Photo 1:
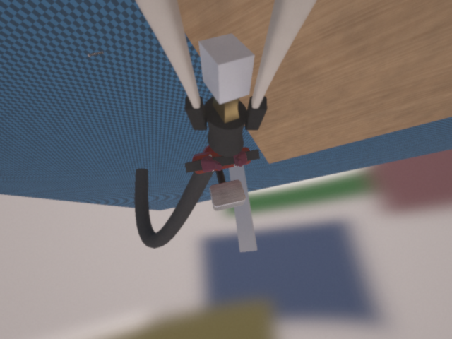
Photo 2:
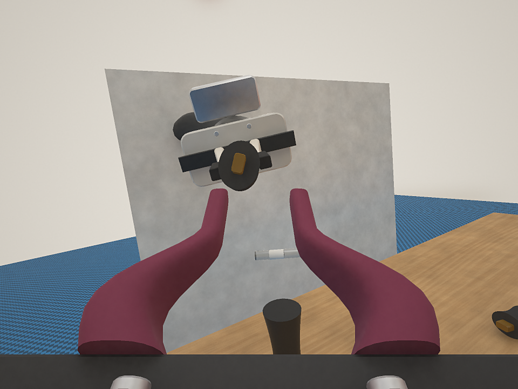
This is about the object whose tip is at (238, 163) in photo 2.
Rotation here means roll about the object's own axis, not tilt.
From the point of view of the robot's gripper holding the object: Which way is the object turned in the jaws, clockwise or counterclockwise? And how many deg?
Counterclockwise, 26°
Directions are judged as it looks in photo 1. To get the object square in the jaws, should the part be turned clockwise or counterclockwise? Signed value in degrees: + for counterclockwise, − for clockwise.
-26
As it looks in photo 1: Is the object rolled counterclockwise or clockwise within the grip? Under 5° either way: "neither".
Counterclockwise
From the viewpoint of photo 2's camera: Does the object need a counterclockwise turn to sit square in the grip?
Yes
